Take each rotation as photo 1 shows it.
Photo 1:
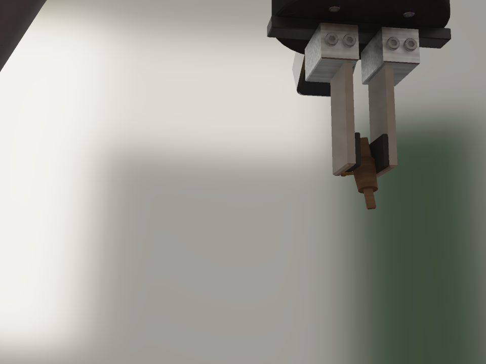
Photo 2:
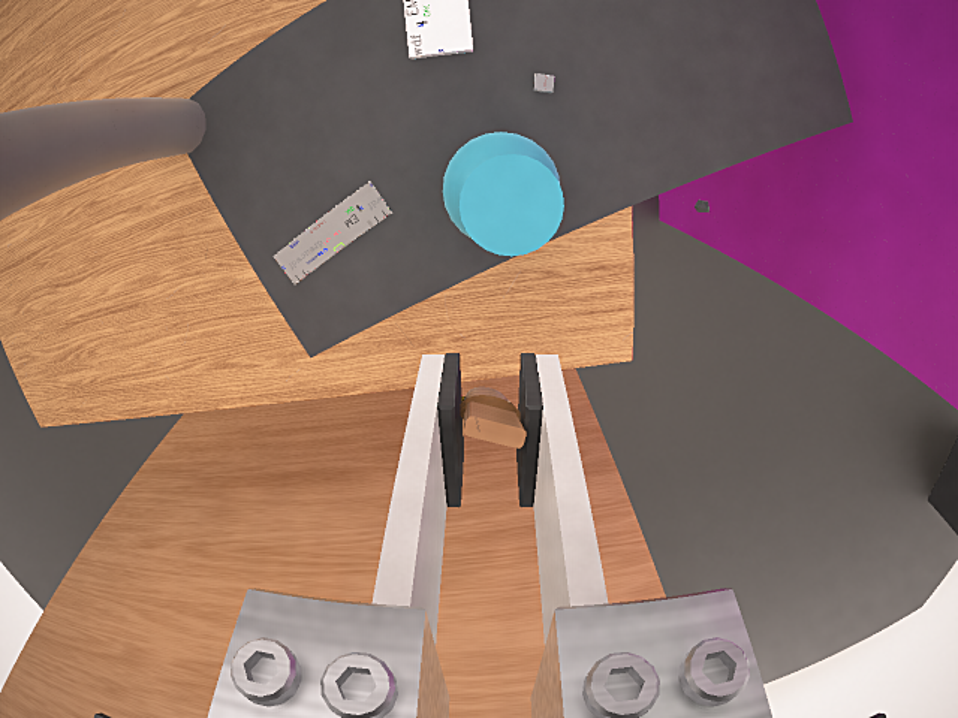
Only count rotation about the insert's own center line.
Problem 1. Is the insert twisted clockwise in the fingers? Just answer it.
no
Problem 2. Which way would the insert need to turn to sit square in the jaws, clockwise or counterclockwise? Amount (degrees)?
15.0° clockwise
